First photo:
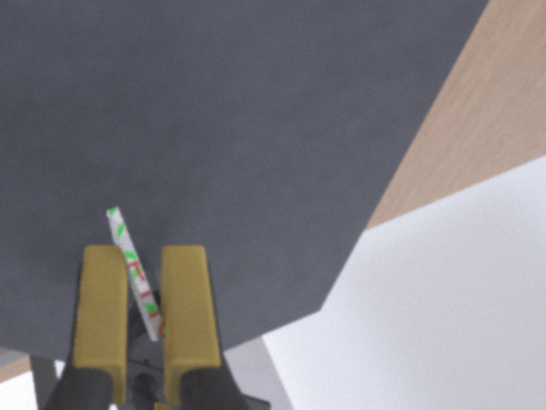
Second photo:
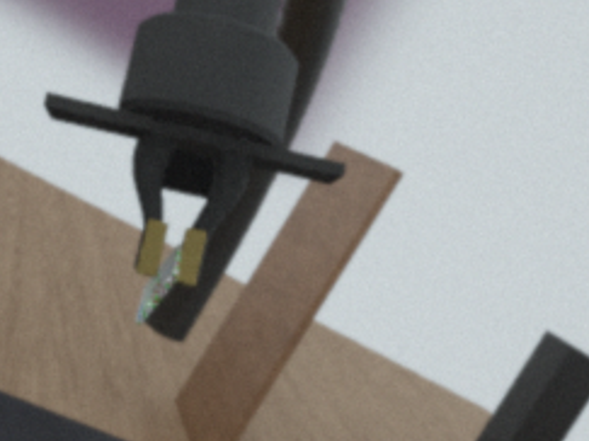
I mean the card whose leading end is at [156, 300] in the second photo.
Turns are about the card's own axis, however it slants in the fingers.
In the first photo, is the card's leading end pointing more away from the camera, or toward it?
away

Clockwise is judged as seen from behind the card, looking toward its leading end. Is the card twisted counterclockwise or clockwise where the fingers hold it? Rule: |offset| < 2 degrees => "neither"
counterclockwise

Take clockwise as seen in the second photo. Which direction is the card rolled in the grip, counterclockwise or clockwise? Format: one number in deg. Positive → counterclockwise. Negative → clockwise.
-23
